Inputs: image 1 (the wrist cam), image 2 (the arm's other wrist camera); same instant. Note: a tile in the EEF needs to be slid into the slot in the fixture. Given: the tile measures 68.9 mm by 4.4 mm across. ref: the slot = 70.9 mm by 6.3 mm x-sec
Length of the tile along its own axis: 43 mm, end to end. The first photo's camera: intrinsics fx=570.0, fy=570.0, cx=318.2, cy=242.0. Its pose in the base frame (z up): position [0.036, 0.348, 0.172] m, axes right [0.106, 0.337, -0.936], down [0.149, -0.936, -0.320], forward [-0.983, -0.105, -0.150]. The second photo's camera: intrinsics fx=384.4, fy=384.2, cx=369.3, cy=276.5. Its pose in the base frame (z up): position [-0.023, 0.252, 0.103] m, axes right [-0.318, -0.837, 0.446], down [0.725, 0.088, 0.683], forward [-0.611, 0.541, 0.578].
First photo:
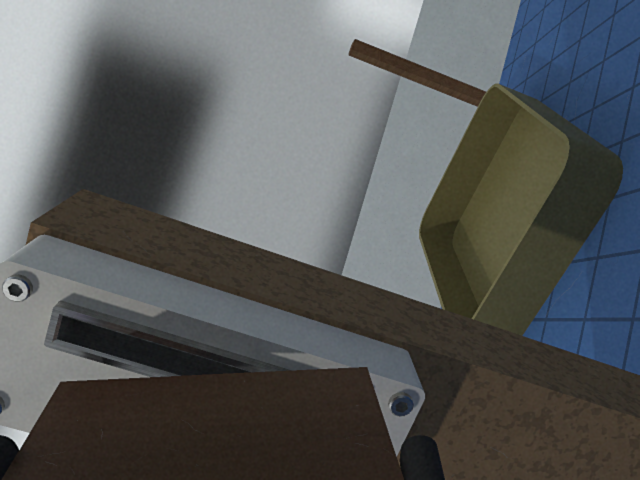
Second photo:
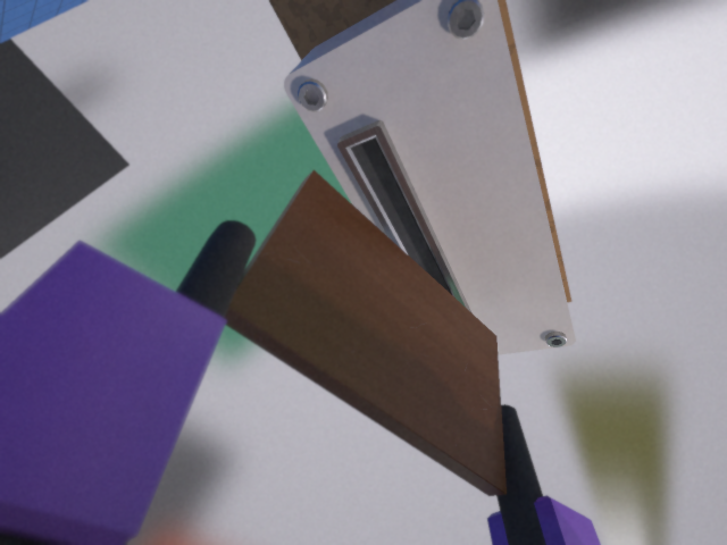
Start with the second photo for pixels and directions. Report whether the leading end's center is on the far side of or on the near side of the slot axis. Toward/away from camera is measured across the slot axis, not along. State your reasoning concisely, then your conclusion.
The second photo: leading end at (410, 266), slot at (421, 259)
The first photo: leading end at (218, 381), slot at (208, 373)
Let g be the gap along the axis, d the offset away from the second photo's camera, and s the offset to the right in the second photo
s ≈ -2.6 mm
In the second photo it looks 2.2 mm out along the axis: 0.67 g + 0.74 d + 0.01 s = 2.2
In the first photo it looks 1.4 mm out along the axis: 0.53 g - 0.44 d + 0.72 s = 1.4
Solving: g = 5.0 mm, d = -1.5 mm
So: Near side
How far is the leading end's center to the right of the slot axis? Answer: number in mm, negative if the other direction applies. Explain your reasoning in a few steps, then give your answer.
Leading end at (410, 266), slot at (421, 259)
Gap along the axis ≈ 5.0 mm
Pushed straight in, it lands at (412, 253)
Its miss has a component of 9.8 px left
Scale that way ≈ 3.72 px/mm
Offset = 9.8 / 3.72 = 2.6 mm
So: -2.6
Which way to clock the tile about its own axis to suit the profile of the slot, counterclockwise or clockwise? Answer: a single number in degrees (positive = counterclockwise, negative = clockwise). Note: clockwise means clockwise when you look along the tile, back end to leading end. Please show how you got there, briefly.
Across its leading end, its midline runs from (308, 174) to (490, 338)
Matched to the slot, that would run from (349, 147) to (452, 348)
So it's rolled about 20° counterclockwise
So: -20
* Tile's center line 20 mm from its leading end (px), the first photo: (210, 438)
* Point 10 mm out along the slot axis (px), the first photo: (202, 397)
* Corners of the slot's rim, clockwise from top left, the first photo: (61, 317), (351, 403), (342, 424), (55, 340)
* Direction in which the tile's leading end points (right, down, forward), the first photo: [-0.09, -0.33, 0.94]
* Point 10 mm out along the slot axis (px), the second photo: (418, 285)
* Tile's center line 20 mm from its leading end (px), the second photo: (400, 324)
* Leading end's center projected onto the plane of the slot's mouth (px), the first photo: (220, 370)
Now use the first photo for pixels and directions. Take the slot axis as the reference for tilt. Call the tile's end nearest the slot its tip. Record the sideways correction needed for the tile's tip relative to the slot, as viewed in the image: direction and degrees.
Right, 3°
